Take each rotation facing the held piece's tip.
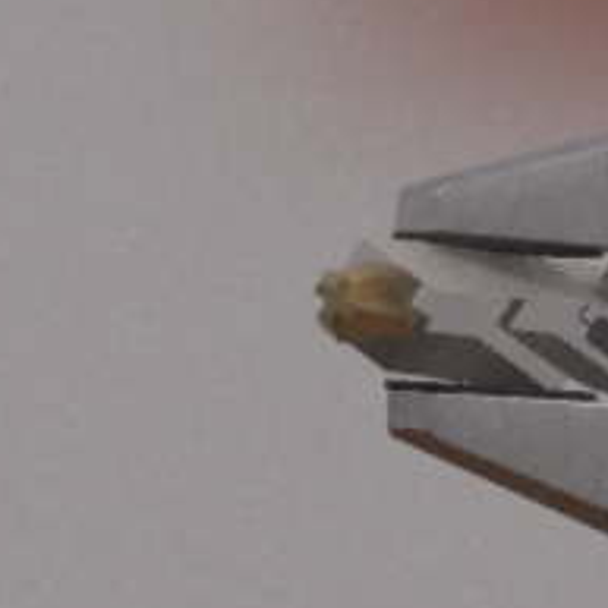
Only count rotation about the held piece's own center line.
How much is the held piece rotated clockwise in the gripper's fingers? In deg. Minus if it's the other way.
+31

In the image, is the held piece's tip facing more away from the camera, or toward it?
toward
